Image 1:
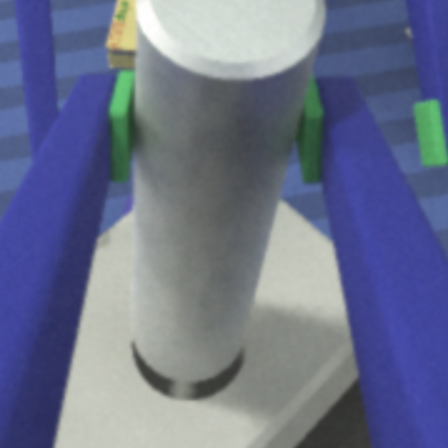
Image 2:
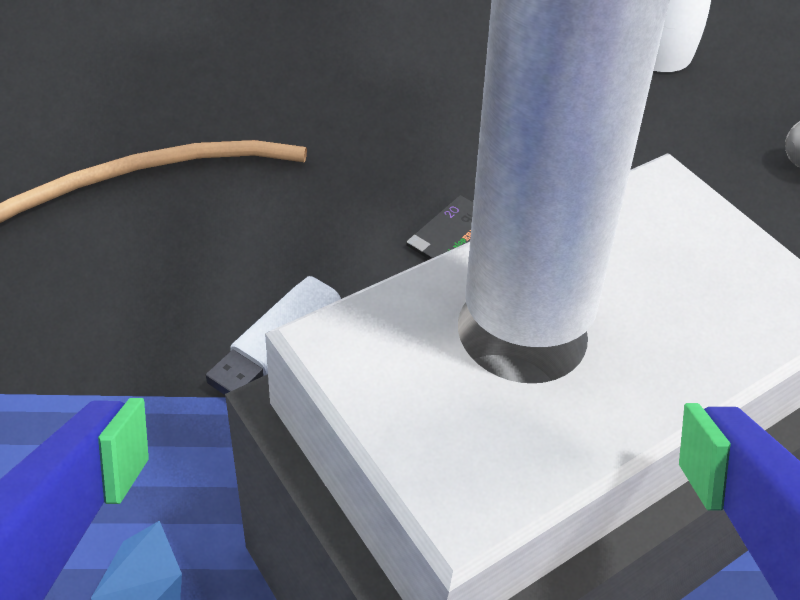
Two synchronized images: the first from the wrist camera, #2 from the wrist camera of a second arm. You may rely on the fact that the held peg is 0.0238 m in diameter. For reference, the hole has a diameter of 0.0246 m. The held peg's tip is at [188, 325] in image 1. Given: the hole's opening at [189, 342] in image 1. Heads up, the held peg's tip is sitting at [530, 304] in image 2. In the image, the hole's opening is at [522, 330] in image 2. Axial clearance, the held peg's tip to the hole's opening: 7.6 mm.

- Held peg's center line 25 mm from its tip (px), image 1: [195, 274]
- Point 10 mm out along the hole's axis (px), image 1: [188, 320]
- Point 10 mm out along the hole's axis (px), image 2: [532, 295]
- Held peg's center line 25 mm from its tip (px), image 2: [547, 194]
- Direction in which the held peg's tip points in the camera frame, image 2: [-0.01, 0.72, 0.70]
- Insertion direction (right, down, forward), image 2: [-0.07, 0.65, 0.75]
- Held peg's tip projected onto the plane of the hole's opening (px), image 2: [523, 330]
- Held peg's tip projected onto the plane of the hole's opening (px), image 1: [188, 341]

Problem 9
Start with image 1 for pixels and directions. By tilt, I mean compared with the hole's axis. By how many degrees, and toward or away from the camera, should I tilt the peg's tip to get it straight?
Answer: 4 degrees, toward the camera.

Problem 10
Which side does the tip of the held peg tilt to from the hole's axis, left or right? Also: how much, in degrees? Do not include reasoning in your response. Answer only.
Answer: 4 degrees left

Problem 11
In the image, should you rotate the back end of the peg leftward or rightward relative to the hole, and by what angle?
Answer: Leftward, 4°

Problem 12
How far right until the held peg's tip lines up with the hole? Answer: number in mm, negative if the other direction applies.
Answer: 0.1
